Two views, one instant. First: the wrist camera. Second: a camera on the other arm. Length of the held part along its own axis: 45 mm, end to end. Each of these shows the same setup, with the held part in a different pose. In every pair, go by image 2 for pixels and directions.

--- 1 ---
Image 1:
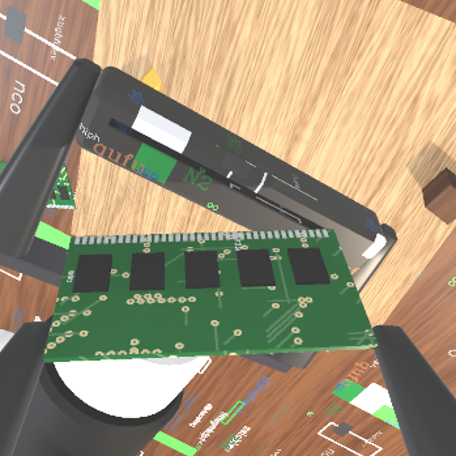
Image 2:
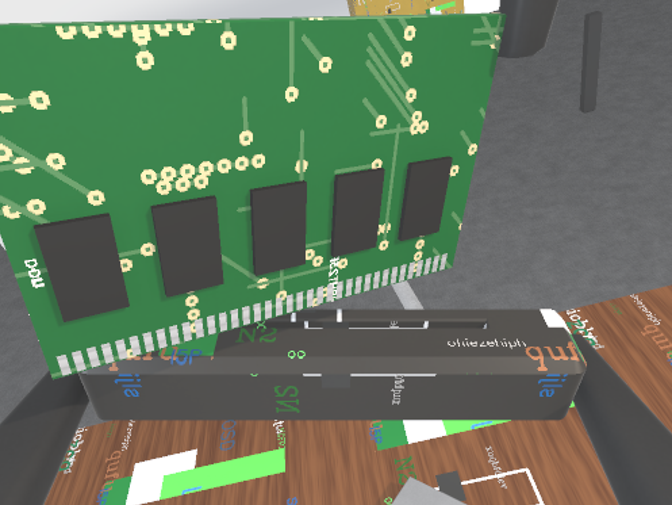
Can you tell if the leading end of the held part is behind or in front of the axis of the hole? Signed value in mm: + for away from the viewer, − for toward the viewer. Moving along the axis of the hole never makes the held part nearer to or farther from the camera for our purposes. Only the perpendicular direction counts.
-11

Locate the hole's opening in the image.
[304, 323]

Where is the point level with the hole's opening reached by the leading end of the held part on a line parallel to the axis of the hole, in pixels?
[287, 362]

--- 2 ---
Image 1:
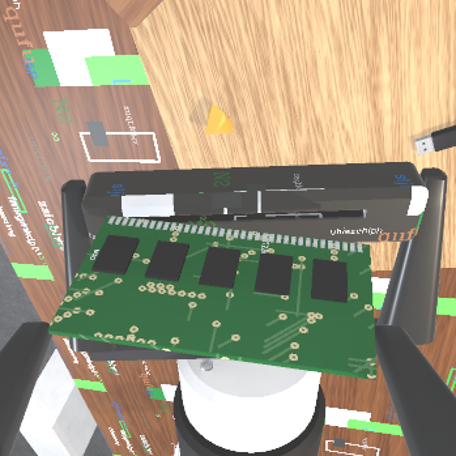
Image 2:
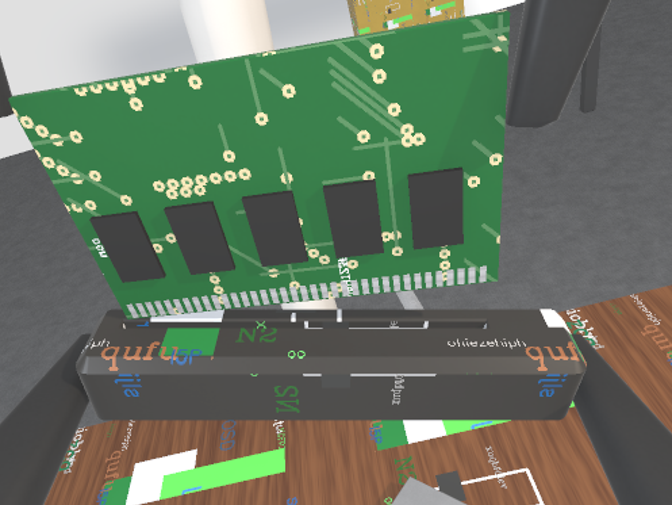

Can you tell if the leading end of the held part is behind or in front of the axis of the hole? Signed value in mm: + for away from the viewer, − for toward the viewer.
0

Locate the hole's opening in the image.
[304, 323]

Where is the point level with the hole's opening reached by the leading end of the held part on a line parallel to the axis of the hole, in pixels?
[304, 323]

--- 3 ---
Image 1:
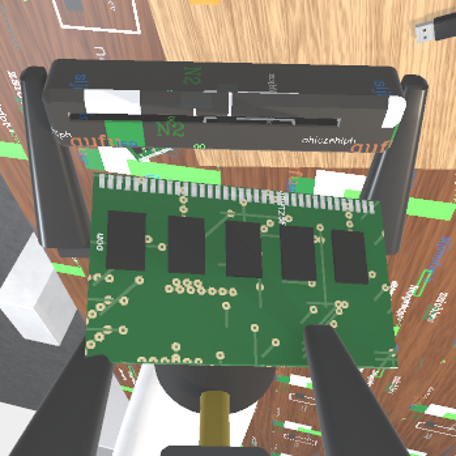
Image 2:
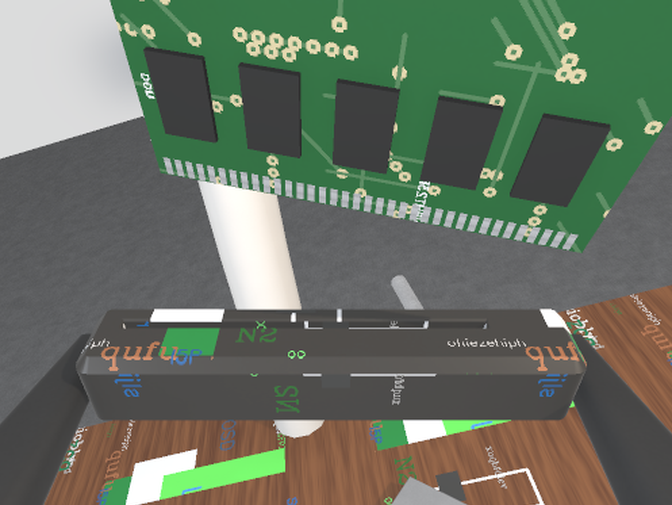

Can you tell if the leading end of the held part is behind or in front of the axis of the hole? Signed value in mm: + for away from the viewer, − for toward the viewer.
0

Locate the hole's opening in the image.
[304, 323]

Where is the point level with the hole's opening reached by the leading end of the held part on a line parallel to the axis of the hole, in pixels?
[359, 323]

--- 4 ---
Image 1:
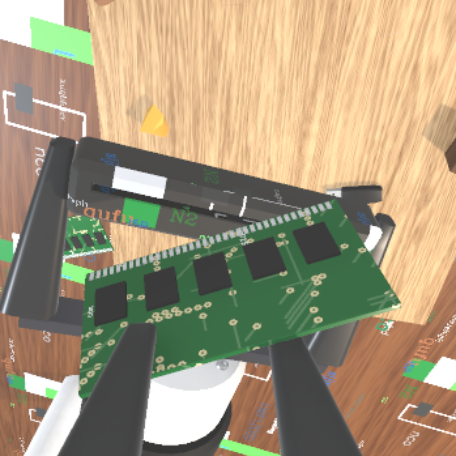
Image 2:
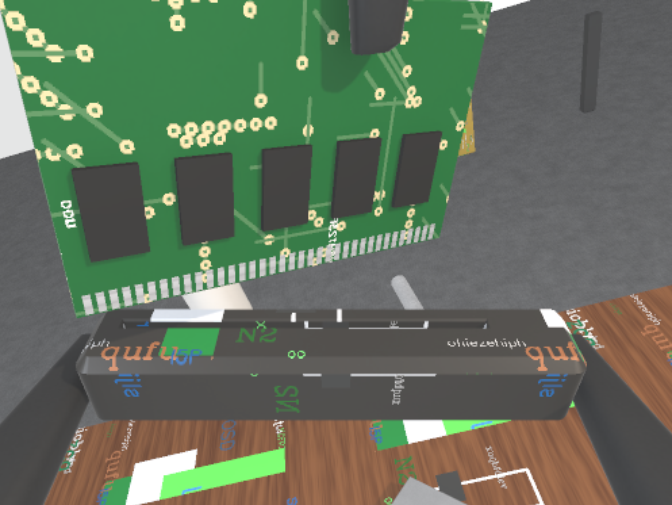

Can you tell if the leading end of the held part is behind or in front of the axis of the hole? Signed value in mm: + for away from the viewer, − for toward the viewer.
0

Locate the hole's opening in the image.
[304, 323]

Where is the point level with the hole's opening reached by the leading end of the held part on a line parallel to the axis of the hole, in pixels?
[290, 323]
